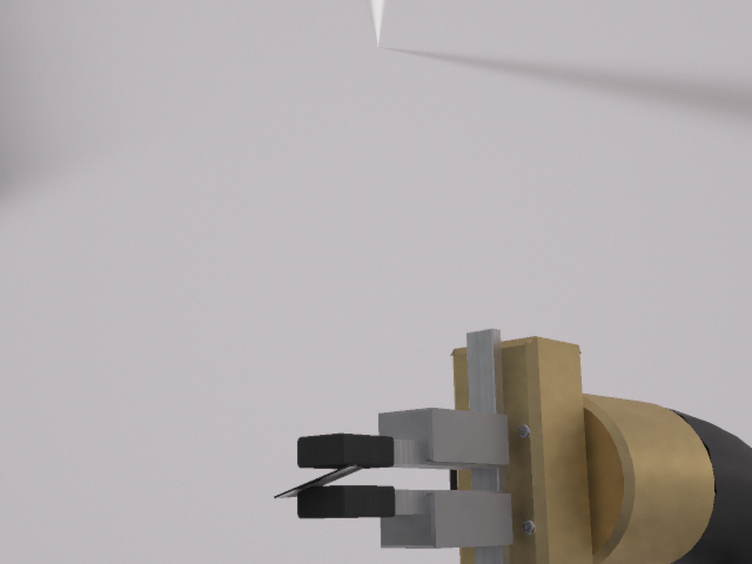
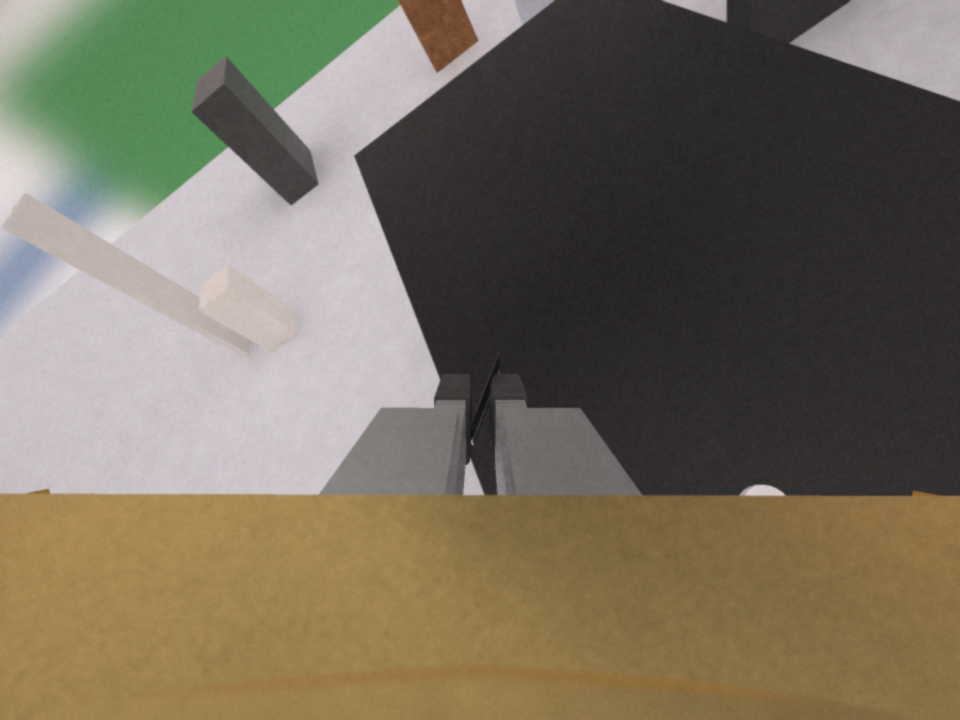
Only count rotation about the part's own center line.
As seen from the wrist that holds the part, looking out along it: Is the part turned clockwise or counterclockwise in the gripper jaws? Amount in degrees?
clockwise, 21°
